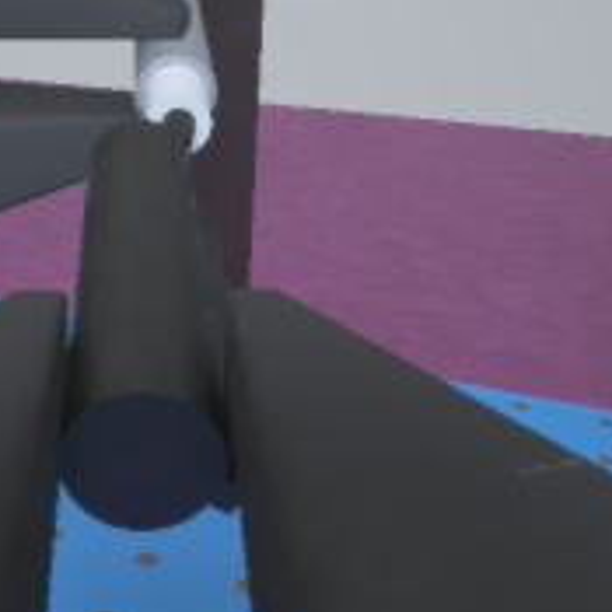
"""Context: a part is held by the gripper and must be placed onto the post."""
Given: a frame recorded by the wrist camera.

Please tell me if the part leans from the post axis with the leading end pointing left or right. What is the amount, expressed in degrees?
0°

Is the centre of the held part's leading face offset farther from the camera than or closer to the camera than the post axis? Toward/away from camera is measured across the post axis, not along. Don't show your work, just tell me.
farther
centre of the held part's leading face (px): (139, 165)
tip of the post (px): (180, 145)
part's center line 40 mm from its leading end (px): (141, 418)
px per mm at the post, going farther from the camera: 10.0
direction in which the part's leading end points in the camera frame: [0.02, -0.38, 0.93]
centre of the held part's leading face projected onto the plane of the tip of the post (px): (139, 165)
